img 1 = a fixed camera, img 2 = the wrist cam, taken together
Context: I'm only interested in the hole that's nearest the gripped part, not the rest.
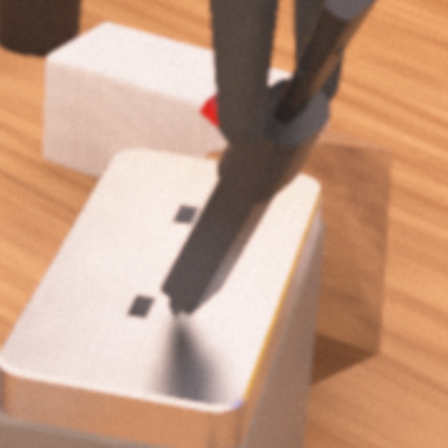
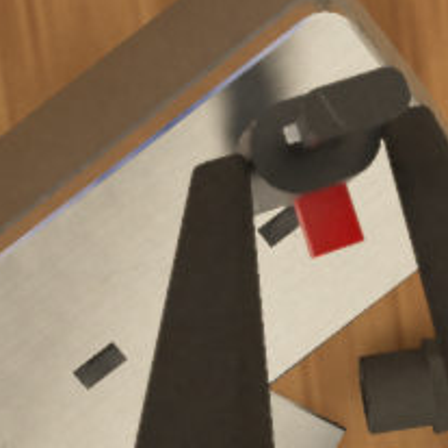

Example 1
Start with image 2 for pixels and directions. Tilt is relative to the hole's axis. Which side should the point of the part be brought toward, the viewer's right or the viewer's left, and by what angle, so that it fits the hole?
The viewer's right, 8°
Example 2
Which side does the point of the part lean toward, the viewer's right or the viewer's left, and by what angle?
The viewer's left, 8°
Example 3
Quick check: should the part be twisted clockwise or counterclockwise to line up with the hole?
counterclockwise
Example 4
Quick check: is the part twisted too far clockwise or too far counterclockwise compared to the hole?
clockwise
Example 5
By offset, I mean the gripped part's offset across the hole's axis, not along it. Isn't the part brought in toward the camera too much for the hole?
Yes
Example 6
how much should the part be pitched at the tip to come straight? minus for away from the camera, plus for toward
+26°
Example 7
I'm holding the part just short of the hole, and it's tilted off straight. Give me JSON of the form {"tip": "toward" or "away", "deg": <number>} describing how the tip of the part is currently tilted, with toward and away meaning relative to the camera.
{"tip": "away", "deg": 26}
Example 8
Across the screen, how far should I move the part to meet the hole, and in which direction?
2 mm to the right
